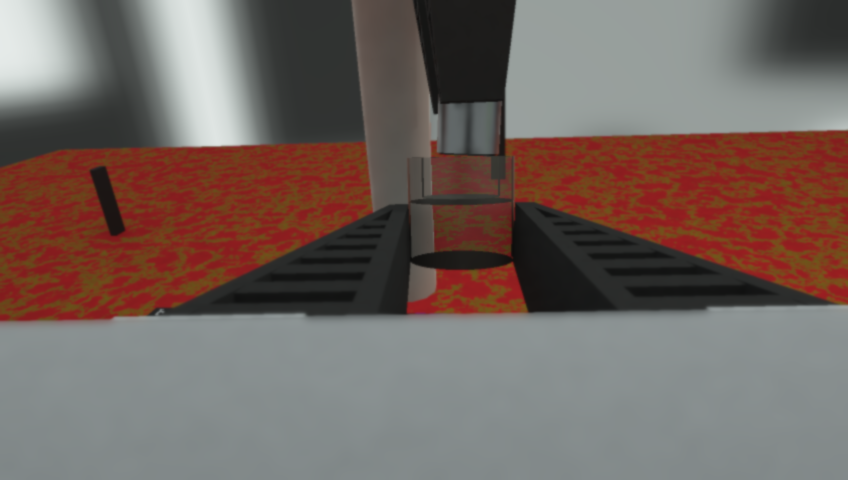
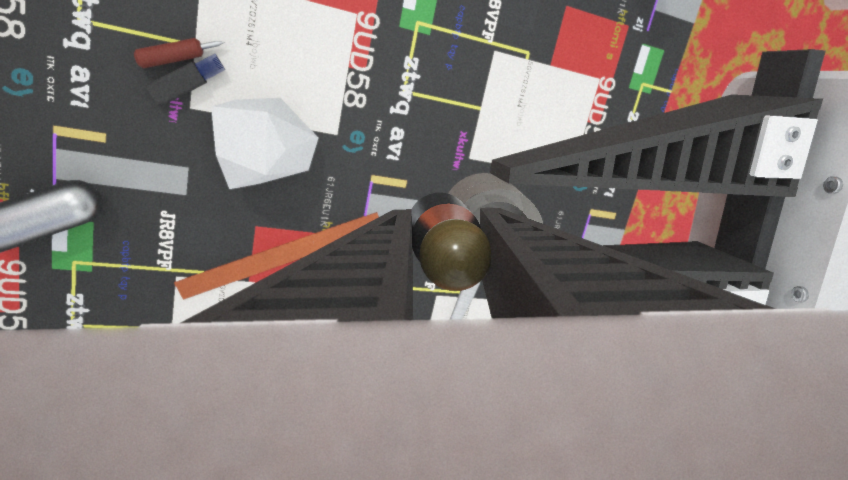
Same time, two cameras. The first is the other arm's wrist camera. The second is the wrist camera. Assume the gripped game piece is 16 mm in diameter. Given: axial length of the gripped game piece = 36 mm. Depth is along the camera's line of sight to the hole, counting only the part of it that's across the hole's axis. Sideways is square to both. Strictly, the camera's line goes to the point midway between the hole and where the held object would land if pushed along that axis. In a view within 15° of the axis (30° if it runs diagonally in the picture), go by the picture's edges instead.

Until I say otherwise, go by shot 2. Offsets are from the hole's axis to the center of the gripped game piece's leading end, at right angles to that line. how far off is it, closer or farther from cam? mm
closer, 9.8 mm

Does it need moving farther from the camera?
Yes.

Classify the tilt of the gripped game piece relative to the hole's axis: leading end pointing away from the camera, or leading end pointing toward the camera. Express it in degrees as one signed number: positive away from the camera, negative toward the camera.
+1

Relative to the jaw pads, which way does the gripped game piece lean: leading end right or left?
left

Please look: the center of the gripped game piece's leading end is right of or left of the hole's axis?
left

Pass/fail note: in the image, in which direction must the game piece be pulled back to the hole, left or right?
Right
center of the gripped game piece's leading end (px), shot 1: [467, 154]
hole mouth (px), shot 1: [460, 157]
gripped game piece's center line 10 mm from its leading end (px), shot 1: [469, 115]
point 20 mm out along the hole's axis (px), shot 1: [459, 66]
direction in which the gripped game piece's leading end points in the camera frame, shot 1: [-0.03, 0.98, 0.19]
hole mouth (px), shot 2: [497, 236]
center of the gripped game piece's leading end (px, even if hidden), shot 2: [438, 223]
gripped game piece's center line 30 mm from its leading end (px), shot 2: [456, 256]
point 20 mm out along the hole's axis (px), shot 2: [513, 261]
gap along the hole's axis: 0.6 mm
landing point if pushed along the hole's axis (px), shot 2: [438, 222]
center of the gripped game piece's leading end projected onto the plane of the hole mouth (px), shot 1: [467, 157]

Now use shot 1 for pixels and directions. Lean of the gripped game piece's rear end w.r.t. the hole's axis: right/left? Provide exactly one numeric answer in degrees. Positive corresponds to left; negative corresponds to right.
-3

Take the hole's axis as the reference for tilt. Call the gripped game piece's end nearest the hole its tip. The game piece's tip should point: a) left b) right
b
